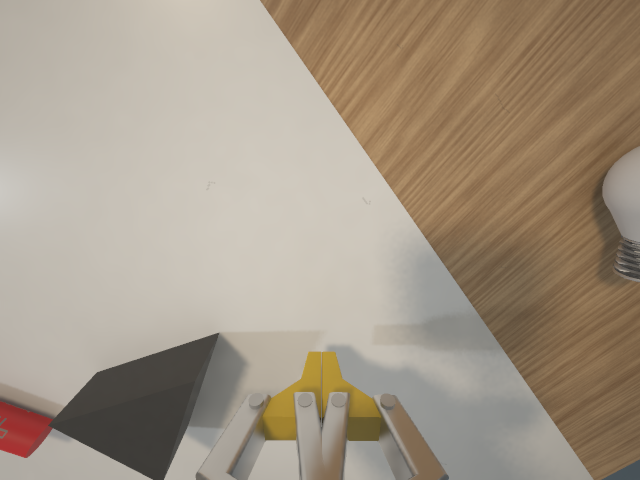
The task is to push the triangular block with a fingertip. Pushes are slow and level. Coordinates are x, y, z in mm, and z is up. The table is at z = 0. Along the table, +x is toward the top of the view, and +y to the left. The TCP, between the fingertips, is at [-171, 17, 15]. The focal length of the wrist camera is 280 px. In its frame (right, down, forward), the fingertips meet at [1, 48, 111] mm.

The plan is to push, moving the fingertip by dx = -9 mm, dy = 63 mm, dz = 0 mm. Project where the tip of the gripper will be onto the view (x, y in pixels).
[166, 377]

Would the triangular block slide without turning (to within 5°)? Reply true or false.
false
